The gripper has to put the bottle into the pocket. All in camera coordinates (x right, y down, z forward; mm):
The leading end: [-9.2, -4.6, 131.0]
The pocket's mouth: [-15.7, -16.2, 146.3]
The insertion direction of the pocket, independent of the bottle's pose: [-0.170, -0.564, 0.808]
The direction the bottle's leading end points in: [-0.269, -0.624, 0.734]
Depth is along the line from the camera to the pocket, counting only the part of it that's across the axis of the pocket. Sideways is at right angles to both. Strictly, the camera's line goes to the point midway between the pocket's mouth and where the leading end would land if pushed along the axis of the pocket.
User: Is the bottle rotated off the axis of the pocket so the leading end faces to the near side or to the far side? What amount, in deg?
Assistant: near side, 6°
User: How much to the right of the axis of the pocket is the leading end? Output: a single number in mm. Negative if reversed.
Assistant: 3
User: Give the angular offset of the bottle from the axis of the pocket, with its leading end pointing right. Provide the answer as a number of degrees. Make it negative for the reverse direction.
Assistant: -5
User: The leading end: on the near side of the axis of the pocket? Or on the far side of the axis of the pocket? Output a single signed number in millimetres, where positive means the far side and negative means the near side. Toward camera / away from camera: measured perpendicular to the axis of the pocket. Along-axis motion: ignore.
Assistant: 1
